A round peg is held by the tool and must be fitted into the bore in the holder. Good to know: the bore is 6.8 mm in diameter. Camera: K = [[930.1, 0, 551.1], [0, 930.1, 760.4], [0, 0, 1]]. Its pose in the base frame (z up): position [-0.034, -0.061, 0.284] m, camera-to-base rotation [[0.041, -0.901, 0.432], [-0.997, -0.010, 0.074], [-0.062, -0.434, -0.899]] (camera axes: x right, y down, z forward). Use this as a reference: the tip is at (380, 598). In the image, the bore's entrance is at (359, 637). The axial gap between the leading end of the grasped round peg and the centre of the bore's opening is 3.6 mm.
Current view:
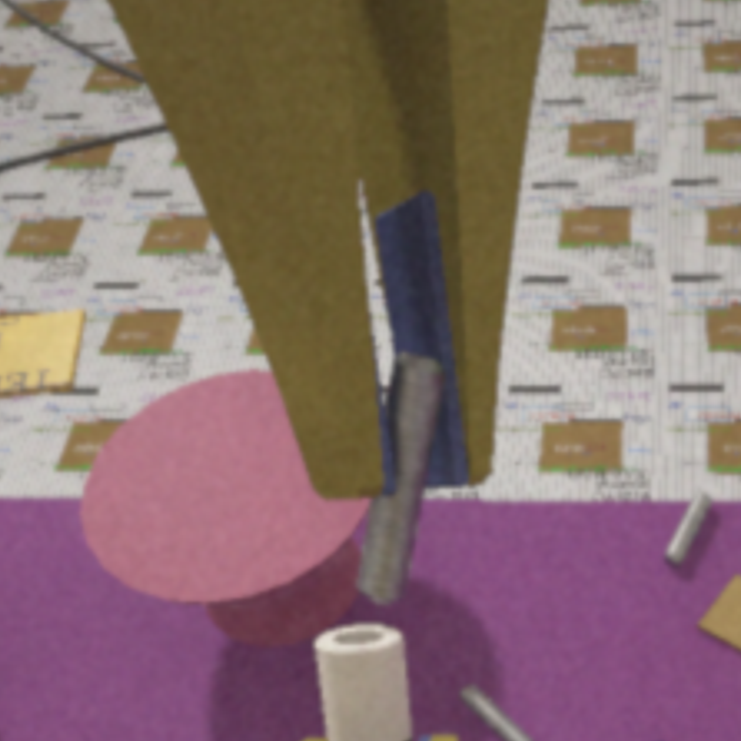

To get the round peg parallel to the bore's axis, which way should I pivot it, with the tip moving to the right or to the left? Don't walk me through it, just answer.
right
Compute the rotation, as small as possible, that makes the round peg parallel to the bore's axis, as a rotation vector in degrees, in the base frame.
[-11, 1, 10]
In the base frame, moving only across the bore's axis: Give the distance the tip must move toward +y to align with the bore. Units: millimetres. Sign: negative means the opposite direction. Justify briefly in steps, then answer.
Move to the right ≈ -3.3 mm, along [0.21, -0.96, -0.17]
Move away from the viewer ≈ -5.5 mm, along [0.74, 0.27, -0.62]
y: -3.3 × -0.96 + -5.5 × 0.27 = 1.7 mm
Answer: 1.7
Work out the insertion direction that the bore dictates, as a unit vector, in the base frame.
[-0.64, 0.00, -0.76]
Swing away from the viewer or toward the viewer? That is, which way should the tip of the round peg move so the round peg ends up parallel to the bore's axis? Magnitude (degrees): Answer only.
toward, 5°
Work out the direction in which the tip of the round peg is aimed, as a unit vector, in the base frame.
[-0.61, 0.26, -0.75]
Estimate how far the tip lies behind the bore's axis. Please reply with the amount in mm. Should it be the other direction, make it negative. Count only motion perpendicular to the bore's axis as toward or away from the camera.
5.5
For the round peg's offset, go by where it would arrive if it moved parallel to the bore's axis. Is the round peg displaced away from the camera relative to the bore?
Yes
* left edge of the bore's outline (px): (332, 639)
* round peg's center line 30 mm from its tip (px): (420, 361)
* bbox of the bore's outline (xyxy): [332, 629, 385, 645]
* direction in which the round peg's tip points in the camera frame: [-0.24, 0.87, 0.43]
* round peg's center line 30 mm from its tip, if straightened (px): (356, 353)
